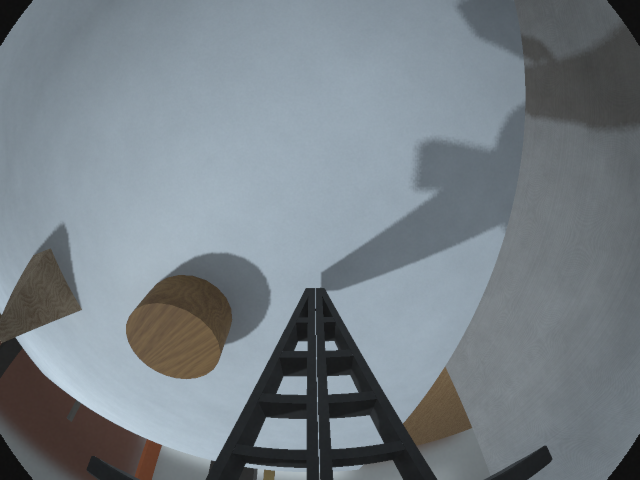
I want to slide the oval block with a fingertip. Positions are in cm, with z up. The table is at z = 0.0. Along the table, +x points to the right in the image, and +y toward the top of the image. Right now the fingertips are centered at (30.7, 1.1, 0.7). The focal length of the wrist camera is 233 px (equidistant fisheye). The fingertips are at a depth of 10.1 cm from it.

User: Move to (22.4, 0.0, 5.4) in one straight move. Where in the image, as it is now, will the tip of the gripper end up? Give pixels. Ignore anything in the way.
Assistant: (120, 374)

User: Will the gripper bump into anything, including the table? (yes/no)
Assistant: no

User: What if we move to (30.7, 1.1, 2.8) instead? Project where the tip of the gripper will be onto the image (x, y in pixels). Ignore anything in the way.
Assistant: (315, 333)

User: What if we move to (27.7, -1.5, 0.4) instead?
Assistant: (258, 331)
